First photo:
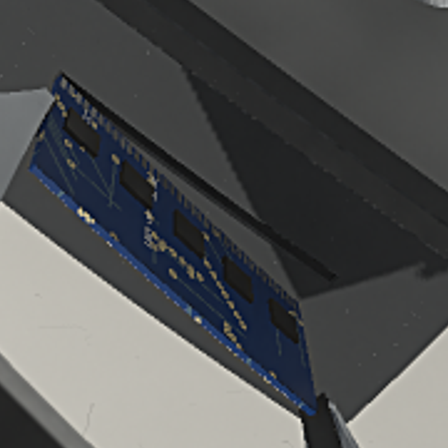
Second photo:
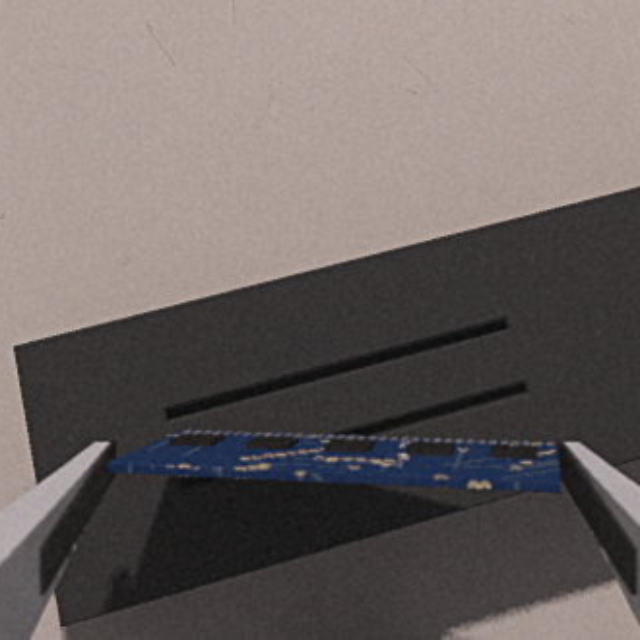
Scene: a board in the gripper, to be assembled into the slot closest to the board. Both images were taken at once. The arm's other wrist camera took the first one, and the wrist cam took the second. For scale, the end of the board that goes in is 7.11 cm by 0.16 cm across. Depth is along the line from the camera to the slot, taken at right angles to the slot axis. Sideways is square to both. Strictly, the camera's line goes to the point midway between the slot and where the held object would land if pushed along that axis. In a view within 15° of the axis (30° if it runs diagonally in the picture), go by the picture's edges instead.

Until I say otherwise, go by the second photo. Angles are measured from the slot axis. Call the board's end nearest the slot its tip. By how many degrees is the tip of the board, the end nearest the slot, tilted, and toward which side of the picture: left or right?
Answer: 15.1° to the right
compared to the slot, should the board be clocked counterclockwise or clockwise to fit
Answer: counterclockwise
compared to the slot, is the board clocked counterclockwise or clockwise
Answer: clockwise
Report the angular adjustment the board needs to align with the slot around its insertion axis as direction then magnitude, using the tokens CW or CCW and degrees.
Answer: CCW 14.8
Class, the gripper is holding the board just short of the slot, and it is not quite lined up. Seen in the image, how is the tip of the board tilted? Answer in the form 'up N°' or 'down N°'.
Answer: up 4.7°
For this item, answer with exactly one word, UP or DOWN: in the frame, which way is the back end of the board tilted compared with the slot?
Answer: DOWN
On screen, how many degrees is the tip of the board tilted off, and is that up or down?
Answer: 4.7°, up
